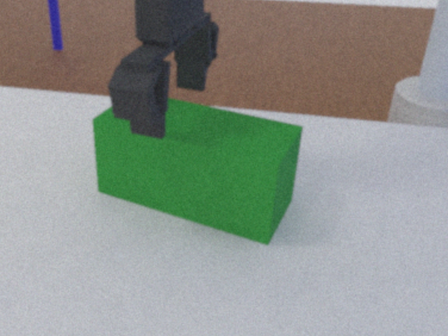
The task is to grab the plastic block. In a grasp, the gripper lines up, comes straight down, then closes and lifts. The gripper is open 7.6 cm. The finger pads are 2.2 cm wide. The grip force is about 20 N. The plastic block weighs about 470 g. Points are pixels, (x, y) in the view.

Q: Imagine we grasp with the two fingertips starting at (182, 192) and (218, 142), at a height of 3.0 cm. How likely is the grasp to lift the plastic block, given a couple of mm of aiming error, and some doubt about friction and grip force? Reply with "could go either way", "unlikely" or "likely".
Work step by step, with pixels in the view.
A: Way in: clear.
The fingers overlap it by 3.4 cm from their tips.
Width at the pads: 6.0 cm
Once gripped, the pads press on it head-on.
Weight: about 470 g
Center of mass: (195, 161), 0.6 cm horizontally from the middle of where it's gripped
The pads can hold that.
Answer: likely
